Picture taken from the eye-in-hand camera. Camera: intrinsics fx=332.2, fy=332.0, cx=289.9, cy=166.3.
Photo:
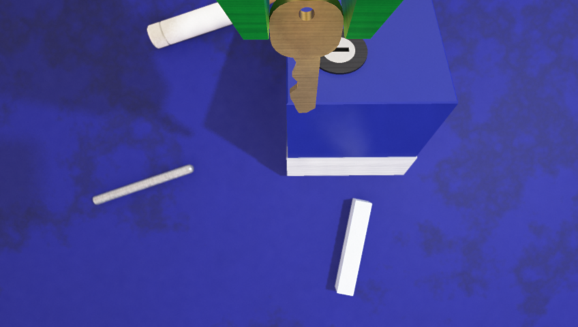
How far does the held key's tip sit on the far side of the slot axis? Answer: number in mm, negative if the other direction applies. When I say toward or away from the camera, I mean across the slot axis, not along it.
-43.1

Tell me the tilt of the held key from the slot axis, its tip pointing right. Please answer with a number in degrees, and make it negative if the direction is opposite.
+0.4

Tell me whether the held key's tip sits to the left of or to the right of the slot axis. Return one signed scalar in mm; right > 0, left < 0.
-11.3

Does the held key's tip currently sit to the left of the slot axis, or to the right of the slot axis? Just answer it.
left

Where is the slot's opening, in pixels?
(338, 49)

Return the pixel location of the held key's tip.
(302, 110)

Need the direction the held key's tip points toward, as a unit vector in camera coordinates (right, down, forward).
[0.01, 0.41, 0.91]

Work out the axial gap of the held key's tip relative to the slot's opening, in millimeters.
13.0 mm

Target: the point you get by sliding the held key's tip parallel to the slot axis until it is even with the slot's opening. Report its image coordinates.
(301, 128)

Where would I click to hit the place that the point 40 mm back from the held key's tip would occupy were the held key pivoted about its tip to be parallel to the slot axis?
(307, 23)
